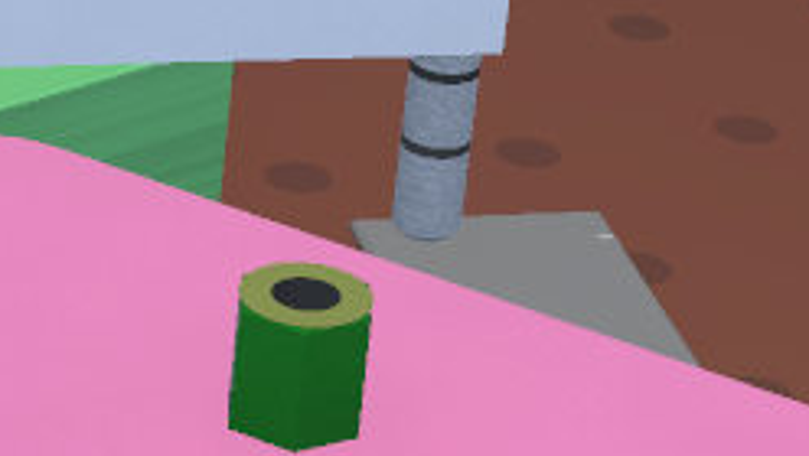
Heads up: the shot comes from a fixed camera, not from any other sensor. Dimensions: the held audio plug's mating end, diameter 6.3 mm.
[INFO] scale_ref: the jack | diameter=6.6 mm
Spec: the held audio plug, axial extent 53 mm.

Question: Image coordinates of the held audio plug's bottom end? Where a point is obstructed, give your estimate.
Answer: [425, 230]
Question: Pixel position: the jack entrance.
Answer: [306, 294]
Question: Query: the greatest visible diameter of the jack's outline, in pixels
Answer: 71 px
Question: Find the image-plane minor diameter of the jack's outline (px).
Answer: 34 px
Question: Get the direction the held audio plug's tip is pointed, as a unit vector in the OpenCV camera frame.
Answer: [-0.12, 0.92, 0.37]
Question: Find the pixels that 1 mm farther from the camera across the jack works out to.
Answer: 5.1
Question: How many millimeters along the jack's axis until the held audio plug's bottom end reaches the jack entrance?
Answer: 8 mm
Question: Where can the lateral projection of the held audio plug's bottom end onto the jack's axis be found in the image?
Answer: [314, 217]
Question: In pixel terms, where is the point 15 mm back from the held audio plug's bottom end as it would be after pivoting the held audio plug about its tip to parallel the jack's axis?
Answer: [442, 83]
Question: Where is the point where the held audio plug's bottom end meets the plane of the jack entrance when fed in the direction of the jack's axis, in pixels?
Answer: [416, 307]
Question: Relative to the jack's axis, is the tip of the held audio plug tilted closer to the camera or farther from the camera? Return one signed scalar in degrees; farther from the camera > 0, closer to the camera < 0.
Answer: 0.0
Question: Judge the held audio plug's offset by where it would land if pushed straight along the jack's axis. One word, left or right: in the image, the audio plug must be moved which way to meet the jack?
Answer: left
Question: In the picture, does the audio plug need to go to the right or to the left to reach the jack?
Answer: It needs to go to the left.
